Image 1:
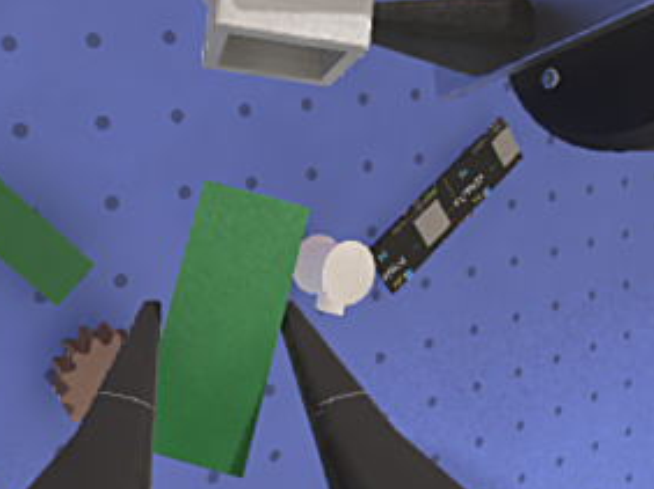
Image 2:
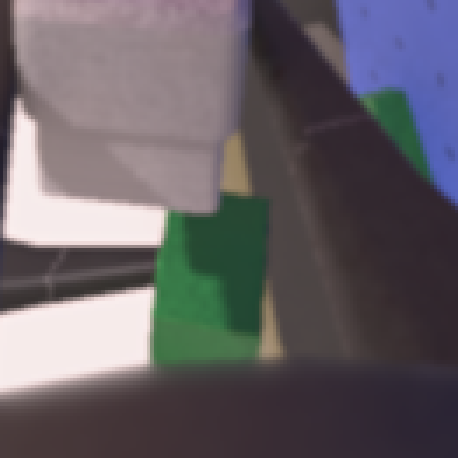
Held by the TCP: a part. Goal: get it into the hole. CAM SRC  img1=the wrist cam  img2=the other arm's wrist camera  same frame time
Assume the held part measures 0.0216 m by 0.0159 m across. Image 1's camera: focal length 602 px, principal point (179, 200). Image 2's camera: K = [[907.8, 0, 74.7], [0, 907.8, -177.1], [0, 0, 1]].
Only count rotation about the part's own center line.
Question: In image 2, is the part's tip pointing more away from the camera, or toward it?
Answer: Toward
